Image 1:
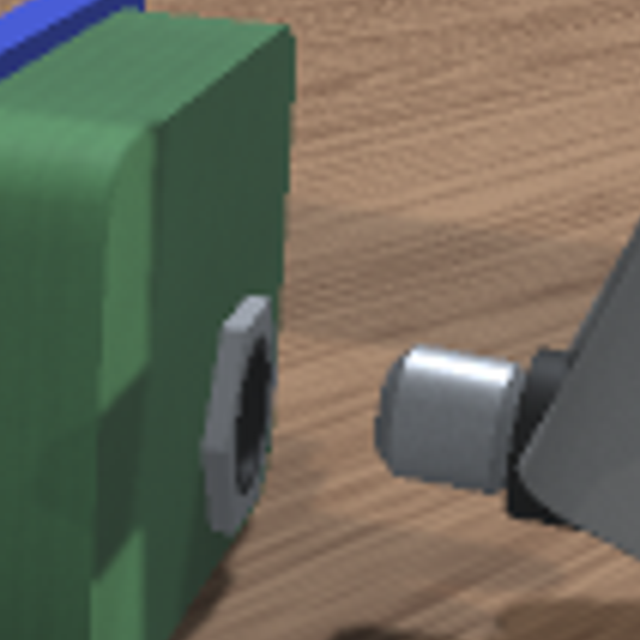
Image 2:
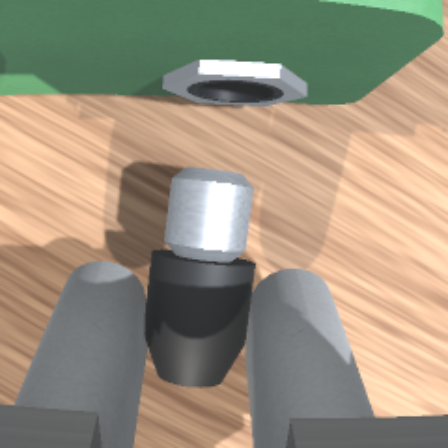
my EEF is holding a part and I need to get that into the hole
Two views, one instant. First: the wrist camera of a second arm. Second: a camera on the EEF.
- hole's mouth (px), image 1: (252, 415)
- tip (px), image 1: (387, 406)
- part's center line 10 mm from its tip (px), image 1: (485, 425)
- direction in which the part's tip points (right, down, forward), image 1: [-0.97, -0.16, 0.19]
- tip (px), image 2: (214, 171)
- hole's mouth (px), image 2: (235, 92)
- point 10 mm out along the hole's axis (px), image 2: (232, 150)
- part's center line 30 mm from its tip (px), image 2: (192, 352)
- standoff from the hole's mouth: 14 mm
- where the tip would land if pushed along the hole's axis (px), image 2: (218, 86)
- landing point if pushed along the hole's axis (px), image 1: (248, 389)

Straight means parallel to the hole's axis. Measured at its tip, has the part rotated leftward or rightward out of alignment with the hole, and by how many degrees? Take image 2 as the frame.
Rightward, 4.6°

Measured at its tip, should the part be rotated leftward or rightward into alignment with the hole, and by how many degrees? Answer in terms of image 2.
Leftward, 4.6°

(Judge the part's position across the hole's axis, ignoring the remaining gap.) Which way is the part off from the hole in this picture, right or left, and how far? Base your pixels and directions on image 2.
Left, 3 mm

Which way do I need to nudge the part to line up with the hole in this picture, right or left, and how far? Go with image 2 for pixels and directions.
Right, 3 mm

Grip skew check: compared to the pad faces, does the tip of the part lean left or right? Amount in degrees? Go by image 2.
right, 4.5°

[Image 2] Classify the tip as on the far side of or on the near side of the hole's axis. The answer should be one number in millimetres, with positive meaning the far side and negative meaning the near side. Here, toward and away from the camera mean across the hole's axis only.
-4

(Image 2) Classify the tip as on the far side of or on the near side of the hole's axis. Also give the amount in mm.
near side, 4 mm

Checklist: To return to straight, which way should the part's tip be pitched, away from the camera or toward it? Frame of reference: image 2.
The tip should be pitched 2.5° away from the camera.

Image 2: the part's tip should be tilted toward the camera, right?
no

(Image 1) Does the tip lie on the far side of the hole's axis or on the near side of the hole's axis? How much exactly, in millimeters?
near side, 4 mm

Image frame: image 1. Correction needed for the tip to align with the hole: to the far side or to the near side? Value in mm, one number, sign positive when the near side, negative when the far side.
-4
